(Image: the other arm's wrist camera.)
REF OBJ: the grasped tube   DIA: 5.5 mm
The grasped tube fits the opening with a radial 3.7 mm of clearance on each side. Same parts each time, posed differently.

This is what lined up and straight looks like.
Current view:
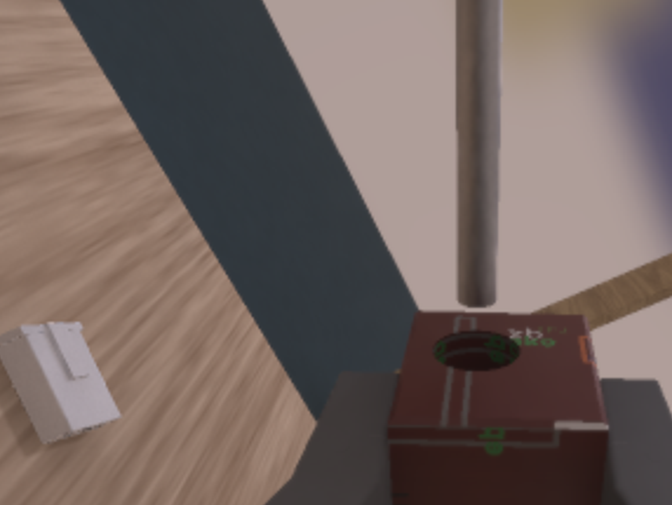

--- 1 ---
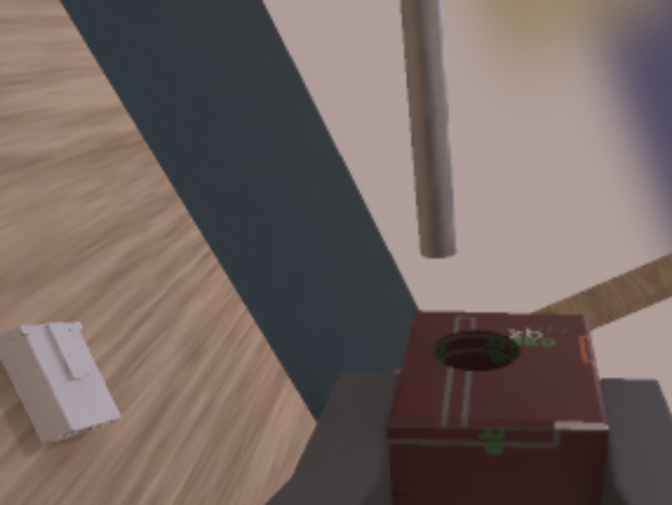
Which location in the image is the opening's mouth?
(476, 349)

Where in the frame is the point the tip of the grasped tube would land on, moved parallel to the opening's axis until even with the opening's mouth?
(439, 314)
